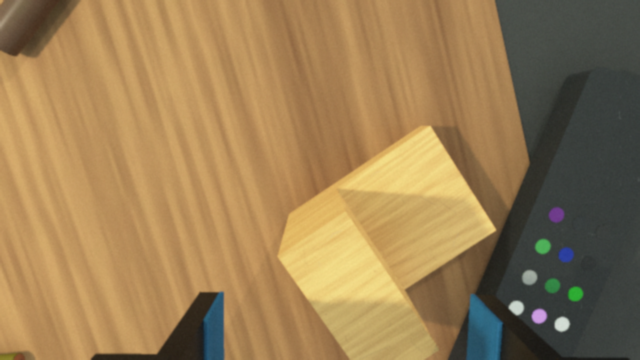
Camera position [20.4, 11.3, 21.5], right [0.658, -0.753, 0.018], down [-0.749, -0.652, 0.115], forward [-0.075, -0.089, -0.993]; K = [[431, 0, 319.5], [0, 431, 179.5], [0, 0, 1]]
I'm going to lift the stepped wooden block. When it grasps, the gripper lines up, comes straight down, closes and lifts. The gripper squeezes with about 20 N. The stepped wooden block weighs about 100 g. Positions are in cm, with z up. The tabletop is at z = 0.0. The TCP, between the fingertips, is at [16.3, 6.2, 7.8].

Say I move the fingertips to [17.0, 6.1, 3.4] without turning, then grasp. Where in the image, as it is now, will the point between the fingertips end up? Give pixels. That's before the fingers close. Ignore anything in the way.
[349, 269]

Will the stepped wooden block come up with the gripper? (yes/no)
yes

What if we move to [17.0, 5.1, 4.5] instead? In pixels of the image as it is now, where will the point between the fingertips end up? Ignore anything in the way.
[371, 292]

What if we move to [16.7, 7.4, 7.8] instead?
[326, 293]

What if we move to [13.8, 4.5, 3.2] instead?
[328, 343]

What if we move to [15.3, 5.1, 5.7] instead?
[346, 337]

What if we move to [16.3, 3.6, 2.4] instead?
[378, 307]

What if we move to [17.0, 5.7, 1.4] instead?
[352, 262]
